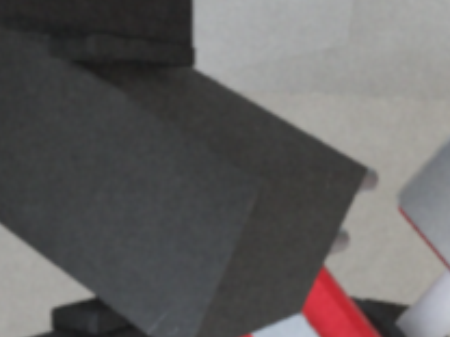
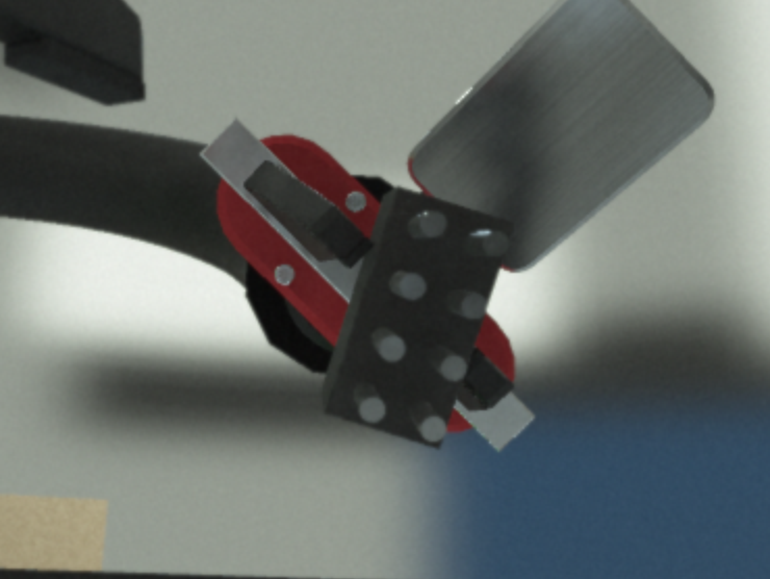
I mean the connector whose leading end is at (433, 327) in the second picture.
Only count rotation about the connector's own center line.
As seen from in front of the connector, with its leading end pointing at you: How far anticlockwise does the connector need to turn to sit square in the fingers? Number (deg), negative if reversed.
-27.2
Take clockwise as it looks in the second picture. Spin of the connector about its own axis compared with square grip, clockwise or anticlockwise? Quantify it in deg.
Anticlockwise, 27.2 deg
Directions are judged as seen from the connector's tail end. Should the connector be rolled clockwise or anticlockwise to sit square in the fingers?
Anticlockwise
